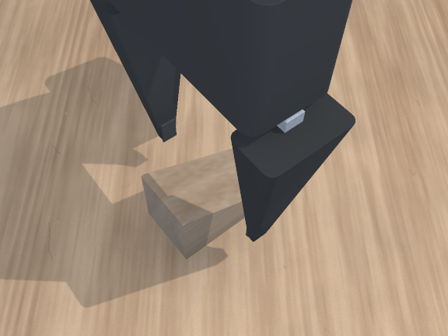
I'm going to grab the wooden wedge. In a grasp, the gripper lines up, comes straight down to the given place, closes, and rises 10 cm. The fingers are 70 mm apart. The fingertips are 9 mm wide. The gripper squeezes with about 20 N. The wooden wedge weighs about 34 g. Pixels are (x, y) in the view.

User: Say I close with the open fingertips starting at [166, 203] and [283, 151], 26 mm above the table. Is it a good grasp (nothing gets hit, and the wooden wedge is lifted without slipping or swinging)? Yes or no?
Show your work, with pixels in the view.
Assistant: Way in: a finger hits the wooden wedge at [165, 199].
Answer: No
